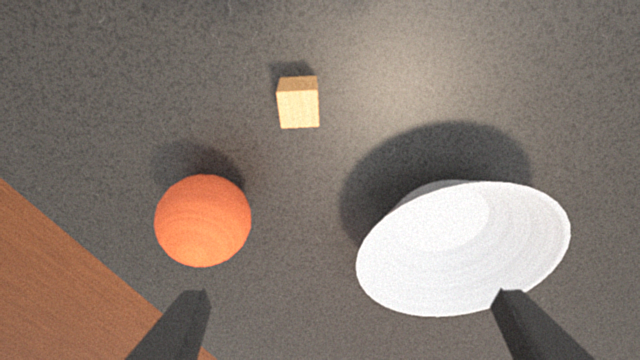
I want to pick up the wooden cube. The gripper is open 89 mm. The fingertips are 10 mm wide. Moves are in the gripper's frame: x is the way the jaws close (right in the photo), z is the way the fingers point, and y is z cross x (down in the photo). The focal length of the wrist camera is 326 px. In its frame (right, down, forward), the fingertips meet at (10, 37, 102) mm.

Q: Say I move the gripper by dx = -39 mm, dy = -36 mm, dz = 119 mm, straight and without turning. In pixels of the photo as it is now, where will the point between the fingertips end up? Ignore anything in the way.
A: (265, 58)

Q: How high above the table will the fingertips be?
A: 28 mm

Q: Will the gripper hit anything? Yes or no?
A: No

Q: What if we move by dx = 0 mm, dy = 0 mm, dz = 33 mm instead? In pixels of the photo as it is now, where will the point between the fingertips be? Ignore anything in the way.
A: (344, 222)

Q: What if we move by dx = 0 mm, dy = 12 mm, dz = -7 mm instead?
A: (351, 340)
